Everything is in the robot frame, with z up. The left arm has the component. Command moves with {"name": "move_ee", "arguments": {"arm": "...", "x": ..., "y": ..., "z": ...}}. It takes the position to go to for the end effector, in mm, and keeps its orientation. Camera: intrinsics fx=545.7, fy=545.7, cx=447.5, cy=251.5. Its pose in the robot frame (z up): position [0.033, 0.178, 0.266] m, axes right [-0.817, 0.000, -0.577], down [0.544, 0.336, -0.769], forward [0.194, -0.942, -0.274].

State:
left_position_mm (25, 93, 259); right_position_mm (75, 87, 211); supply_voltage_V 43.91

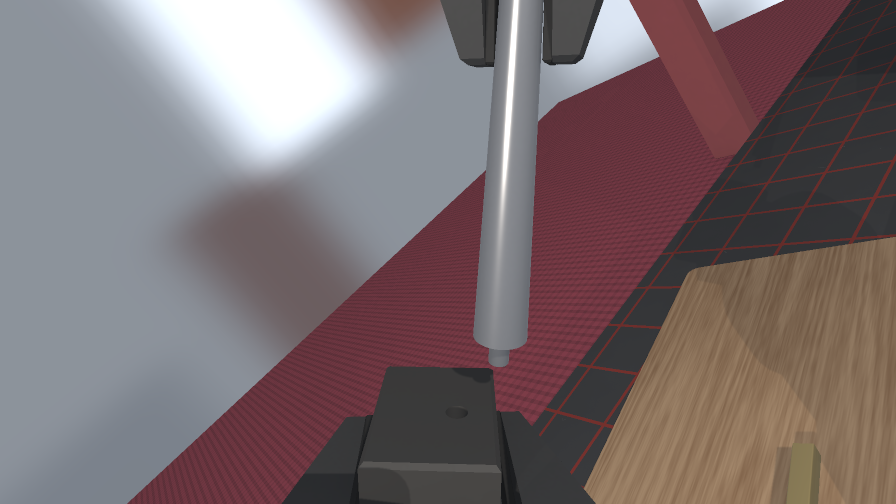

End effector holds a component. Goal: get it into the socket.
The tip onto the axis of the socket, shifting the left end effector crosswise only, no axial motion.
{"name": "move_ee", "arguments": {"arm": "left", "x": 31, "y": 96, "z": 263}}
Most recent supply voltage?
43.91 V
